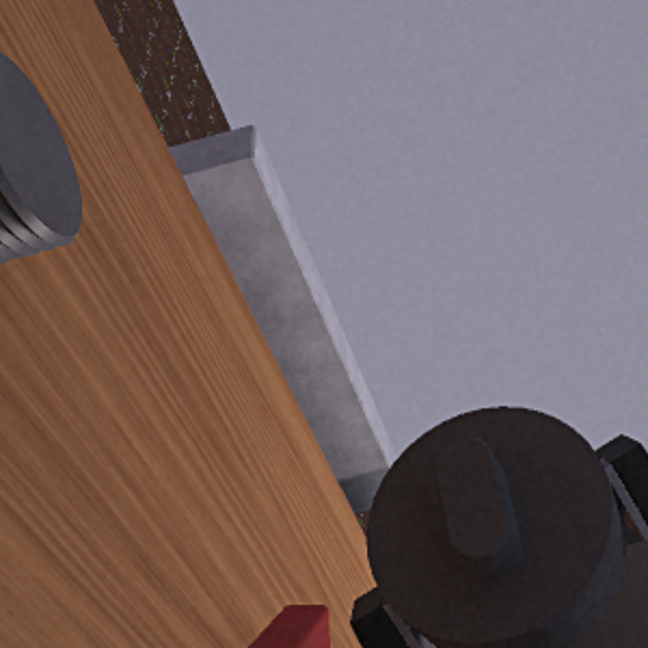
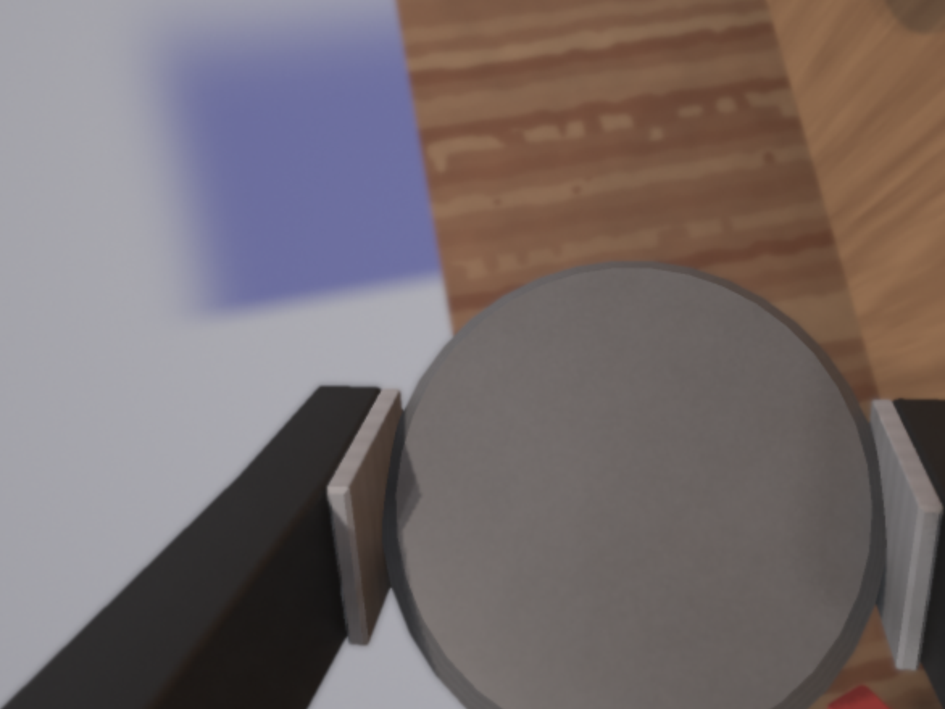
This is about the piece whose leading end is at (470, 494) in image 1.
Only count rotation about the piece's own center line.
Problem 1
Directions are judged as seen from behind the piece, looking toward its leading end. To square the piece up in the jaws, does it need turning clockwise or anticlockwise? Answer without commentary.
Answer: clockwise

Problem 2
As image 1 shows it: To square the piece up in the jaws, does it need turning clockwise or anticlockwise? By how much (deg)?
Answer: 15° anticlockwise

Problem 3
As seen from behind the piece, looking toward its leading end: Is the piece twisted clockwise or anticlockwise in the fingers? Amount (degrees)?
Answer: 15° anticlockwise

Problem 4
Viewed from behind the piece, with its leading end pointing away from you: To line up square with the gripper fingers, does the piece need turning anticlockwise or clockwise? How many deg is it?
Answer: 15° clockwise

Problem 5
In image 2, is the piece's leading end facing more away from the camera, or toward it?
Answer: away
